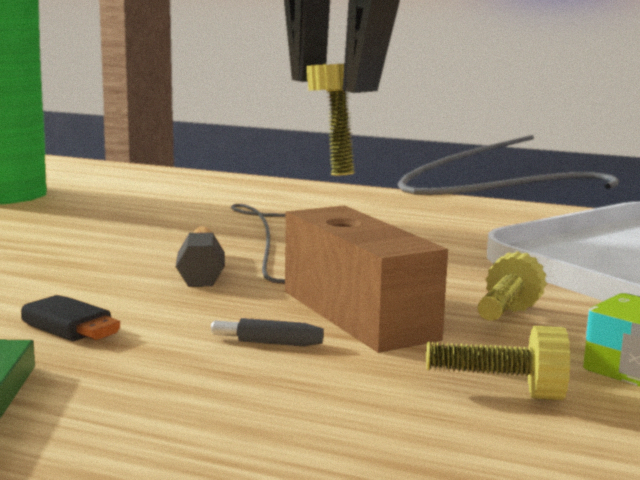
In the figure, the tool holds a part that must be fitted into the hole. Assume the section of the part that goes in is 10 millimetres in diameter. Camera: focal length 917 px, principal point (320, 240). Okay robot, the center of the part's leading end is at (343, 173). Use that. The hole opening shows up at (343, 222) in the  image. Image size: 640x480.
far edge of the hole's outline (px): (343, 219)
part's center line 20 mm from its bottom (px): (339, 125)
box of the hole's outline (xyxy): [330, 219, 356, 225]
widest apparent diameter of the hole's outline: 25 px
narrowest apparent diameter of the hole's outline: 6 px
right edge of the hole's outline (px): (356, 222)
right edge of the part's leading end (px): (354, 173)
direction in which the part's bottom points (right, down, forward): [0.07, 0.98, 0.17]
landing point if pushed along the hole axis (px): (341, 218)
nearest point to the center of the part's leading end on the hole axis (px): (344, 177)
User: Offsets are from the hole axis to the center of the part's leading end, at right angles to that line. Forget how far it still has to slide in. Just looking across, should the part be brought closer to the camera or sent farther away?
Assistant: closer
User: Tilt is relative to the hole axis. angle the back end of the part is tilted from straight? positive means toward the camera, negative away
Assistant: -5°
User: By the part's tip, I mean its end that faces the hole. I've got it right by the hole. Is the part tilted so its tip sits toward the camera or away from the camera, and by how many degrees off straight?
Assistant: Tip toward the camera, 5°
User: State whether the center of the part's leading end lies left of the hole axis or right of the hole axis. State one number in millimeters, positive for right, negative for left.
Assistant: -0.7
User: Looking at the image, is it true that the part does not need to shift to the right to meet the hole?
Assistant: No
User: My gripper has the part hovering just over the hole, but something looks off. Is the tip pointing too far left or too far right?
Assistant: Too far right.
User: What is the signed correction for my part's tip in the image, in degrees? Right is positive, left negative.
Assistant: -5°
